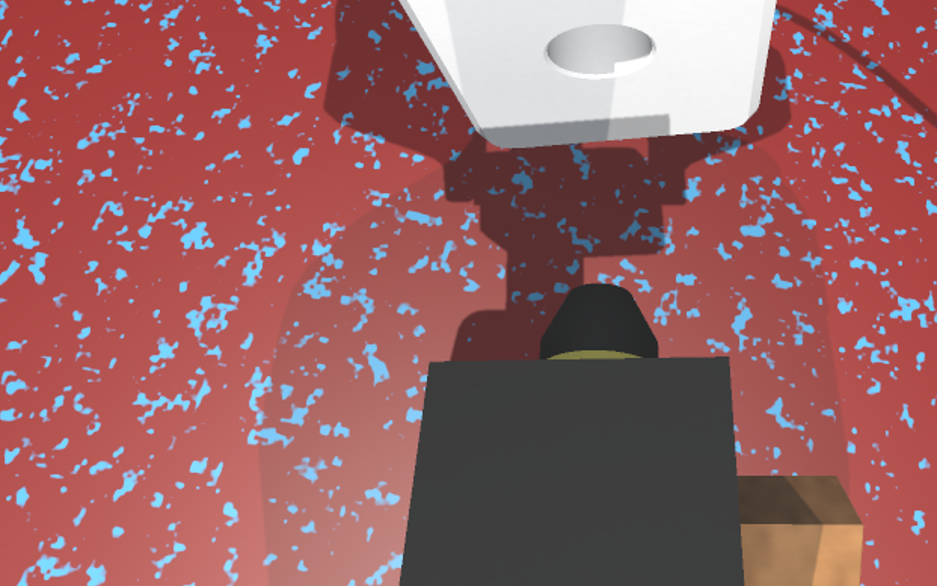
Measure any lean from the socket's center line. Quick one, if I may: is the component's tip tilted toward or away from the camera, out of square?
Away
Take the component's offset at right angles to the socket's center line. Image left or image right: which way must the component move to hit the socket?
Image right
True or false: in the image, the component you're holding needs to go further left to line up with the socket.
False
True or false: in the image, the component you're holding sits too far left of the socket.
True
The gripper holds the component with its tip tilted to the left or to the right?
The tip is tilted to the right.
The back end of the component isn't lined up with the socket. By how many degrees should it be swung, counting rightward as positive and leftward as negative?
+4°
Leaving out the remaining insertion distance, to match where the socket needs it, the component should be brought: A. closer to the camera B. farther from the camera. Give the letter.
A
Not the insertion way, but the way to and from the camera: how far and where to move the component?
0.8 mm closer to the camera
